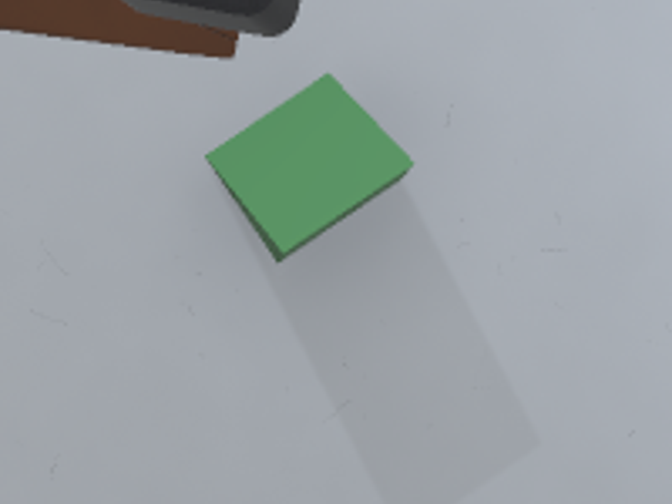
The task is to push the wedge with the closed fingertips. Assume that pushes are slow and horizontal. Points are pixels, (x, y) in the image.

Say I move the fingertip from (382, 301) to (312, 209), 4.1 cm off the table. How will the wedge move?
It slides, and turns clockwise by about 35° (seen from above).

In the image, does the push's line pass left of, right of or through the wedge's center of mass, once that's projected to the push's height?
Left of it

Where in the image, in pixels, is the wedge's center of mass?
(316, 178)

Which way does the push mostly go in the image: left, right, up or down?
up
